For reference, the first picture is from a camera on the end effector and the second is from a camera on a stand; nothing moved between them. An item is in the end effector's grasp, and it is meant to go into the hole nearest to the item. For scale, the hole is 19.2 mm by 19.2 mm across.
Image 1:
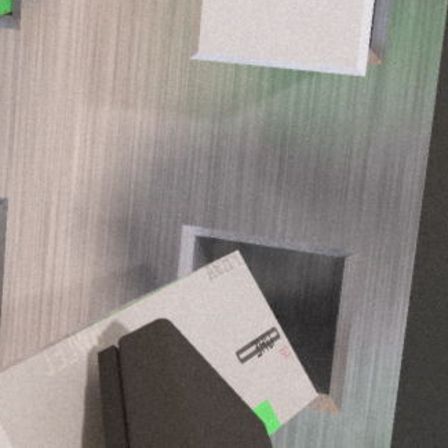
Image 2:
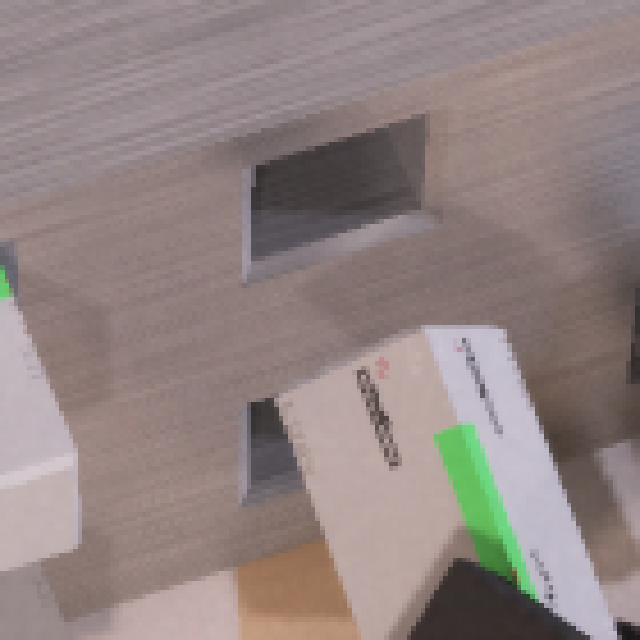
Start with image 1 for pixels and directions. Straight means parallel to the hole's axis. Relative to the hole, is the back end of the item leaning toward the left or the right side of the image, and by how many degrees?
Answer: Toward the left side, 18 degrees
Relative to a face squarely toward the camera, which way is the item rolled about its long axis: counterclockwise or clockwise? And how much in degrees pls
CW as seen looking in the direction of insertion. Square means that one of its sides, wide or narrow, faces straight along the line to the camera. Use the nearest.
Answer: clockwise, 8 deg
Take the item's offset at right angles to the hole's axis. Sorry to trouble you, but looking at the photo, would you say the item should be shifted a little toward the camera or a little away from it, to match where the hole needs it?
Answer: away
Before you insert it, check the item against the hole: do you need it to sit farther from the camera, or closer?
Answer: Farther
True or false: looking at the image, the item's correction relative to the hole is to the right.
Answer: True
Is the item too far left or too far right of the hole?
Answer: left
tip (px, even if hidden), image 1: (218, 346)
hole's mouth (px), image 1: (260, 318)
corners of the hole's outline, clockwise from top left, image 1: (193, 238), (345, 261), (328, 400), (181, 371)
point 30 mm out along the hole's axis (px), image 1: (236, 410)
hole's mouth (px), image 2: (344, 197)
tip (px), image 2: (386, 355)
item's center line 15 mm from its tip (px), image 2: (437, 491)
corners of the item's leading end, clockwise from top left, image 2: (283, 385), (417, 323), (489, 324), (357, 385)
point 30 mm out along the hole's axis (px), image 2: (451, 433)
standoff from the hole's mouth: 17.2 mm
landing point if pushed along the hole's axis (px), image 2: (327, 222)
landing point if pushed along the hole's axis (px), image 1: (233, 300)
